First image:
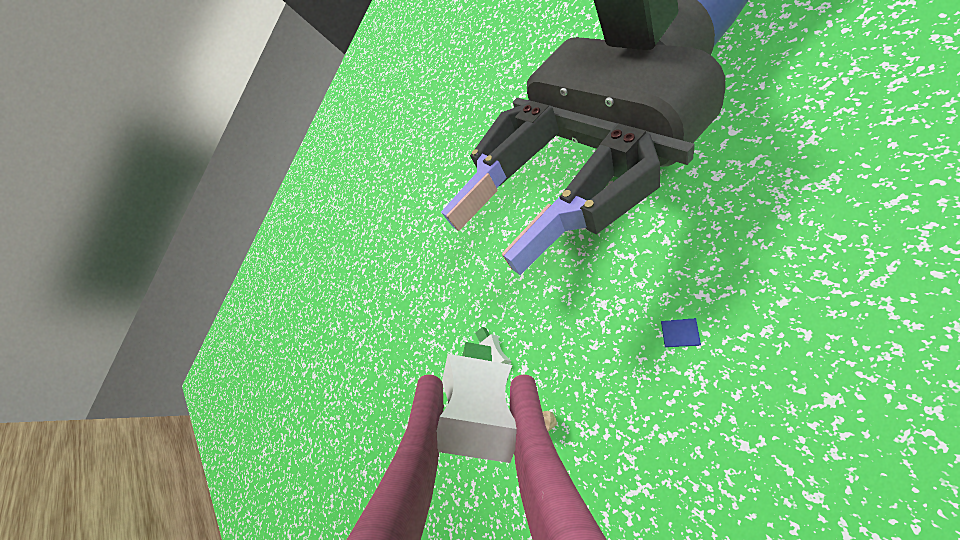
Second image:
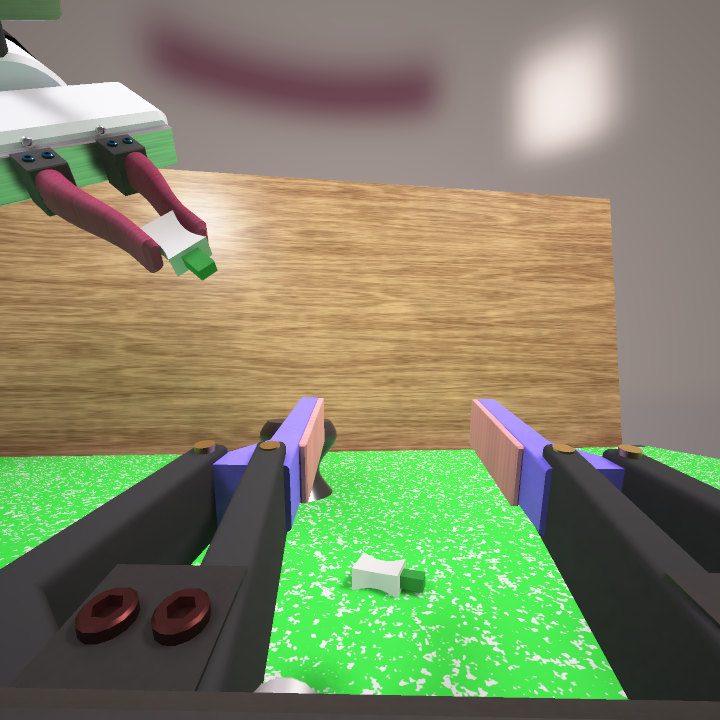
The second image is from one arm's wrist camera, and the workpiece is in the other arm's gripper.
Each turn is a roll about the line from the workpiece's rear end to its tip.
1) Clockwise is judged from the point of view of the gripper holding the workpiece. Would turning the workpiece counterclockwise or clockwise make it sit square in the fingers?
counterclockwise
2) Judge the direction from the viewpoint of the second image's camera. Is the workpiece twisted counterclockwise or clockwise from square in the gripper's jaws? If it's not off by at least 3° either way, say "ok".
counterclockwise
